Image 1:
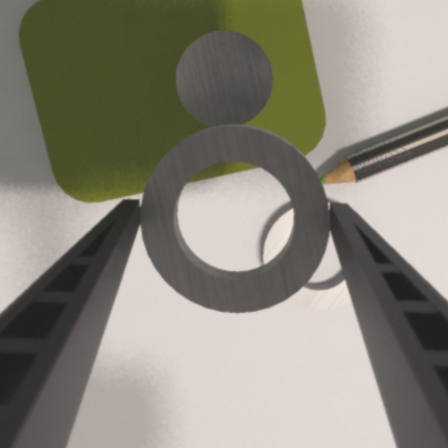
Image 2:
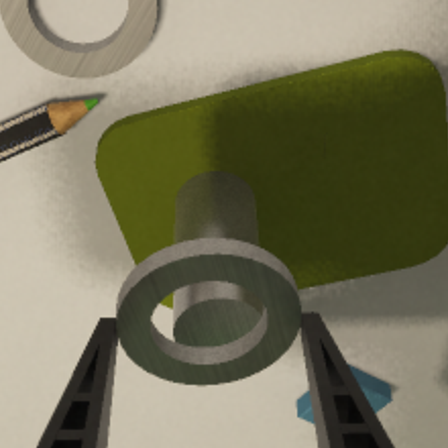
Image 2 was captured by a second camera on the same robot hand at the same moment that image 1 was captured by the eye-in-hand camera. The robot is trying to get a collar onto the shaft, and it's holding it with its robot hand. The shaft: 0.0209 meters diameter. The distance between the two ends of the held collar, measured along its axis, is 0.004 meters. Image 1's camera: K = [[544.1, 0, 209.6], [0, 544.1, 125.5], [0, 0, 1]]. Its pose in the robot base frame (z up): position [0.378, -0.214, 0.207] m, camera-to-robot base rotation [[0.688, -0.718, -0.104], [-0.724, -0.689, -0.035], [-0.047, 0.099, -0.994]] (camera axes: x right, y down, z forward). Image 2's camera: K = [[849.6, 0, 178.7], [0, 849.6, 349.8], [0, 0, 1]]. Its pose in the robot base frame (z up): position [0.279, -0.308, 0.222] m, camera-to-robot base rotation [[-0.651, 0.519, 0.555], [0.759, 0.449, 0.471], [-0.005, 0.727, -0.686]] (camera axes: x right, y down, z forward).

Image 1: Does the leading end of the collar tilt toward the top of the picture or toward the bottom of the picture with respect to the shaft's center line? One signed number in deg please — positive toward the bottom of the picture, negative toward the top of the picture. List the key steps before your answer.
Leading end at [234, 214]
10 mm back along its center line: [231, 229]
If it were straight, that would be at [234, 230]
The difference has a component of 0.5 px toward the top of the picture
At about 5.81 px/mm, that's 0.5 / 5.81 = 0.1 mm
Its back end leans asin(0.1 / 10) = 1° that way, so its leading end points toward the bottom of the picture
Final answer: 1
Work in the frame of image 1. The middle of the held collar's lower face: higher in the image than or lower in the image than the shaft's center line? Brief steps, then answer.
Leading end at [234, 214], shaft at [224, 79]
Gap along the axis ≈ 17.8 mm
Pushed straight on, it lands at [235, 193]
Its miss has a component of 113.9 px toward the bottom of the picture
Scale that way ≈ 4.58 px/mm
Offset = 113.9 / 4.58 = 24.9 mm
Final answer: Lower
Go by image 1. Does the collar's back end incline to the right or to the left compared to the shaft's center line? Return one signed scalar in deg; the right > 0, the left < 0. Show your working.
Leading end at [234, 214]
10 mm back along its center line: [231, 229]
If it were straight, that would be at [234, 230]
The difference has a component of 3.4 px to the left
At about 5.95 px/mm, that's 3.4 / 5.95 = 0.6 mm
Its back end leans asin(0.6 / 10) = 3° that way, so its leading end points to the right
Final answer: -3
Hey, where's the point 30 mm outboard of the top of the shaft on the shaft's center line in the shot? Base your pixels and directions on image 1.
[220, 82]
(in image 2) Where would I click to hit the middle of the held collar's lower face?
[207, 307]
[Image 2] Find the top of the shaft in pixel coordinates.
[220, 332]
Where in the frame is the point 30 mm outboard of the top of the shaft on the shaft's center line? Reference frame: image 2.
[224, 440]
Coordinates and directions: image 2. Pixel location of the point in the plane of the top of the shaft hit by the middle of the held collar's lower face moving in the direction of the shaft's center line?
[205, 246]
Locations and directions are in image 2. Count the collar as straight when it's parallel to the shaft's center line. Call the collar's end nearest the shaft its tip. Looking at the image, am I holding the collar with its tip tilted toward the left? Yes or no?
Yes
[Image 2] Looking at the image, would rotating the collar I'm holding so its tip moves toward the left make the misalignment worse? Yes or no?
Yes
